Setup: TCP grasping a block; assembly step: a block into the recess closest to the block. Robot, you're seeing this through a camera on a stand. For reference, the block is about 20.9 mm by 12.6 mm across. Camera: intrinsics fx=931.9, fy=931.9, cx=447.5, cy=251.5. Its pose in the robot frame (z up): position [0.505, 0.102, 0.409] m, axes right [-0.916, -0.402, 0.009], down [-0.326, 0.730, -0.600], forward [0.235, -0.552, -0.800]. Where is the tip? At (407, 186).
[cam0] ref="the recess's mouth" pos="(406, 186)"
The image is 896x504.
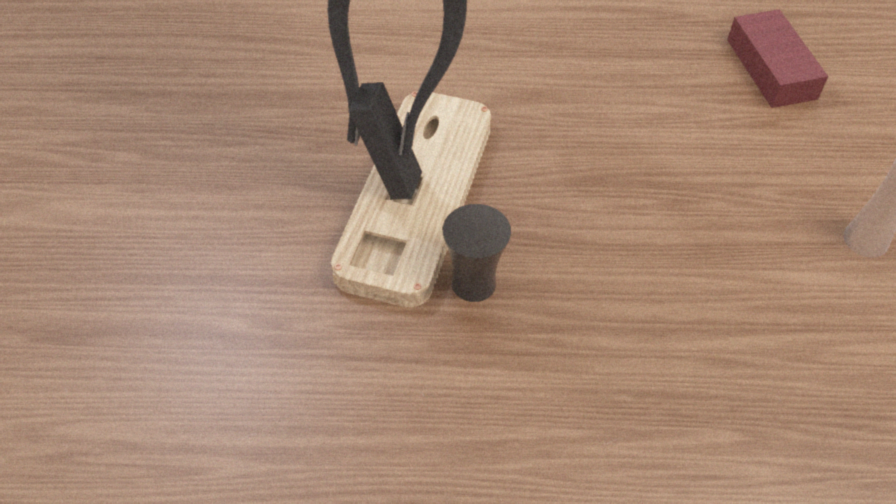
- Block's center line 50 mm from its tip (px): (376, 120)
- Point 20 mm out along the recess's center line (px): (405, 162)
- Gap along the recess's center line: 0.0018 m
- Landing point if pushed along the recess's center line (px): (407, 188)

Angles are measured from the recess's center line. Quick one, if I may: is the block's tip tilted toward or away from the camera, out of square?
Toward

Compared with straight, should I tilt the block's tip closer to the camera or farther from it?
Farther from the camera.

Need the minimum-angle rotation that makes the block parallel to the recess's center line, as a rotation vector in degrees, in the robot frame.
[2, -18, 0]

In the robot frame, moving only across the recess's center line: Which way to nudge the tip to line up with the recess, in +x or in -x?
+x

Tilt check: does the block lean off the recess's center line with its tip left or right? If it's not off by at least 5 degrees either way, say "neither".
Right

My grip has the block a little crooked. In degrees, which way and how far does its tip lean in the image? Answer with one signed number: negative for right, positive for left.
-16.8°

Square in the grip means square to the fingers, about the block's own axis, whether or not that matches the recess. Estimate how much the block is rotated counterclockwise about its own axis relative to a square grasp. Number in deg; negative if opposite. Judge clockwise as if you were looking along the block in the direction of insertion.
-7.2

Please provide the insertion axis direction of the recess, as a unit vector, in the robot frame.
[0.00, 0.00, -1.00]

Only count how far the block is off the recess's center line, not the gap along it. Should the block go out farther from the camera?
Yes

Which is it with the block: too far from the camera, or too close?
Too close to the camera, 1.7 mm.

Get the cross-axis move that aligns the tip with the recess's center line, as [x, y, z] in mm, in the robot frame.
[1.4, -1.2, 0.0]

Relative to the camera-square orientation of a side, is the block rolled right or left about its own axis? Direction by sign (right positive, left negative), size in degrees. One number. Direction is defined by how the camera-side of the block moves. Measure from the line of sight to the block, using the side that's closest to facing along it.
-34.9
